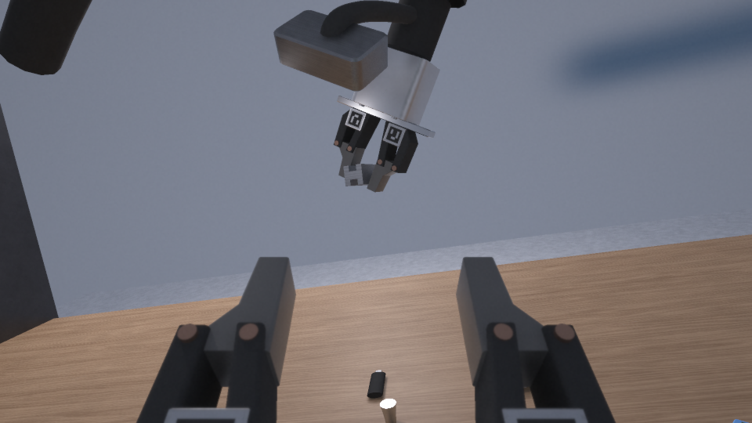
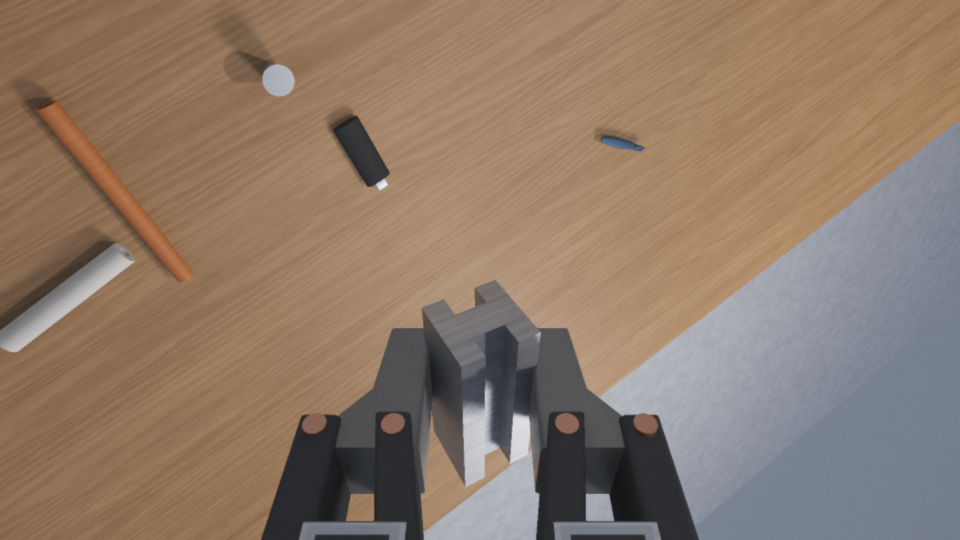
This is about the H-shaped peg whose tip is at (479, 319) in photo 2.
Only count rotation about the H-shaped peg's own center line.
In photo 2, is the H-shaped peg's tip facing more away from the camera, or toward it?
toward
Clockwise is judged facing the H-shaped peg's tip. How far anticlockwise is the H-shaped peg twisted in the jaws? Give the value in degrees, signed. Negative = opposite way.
29
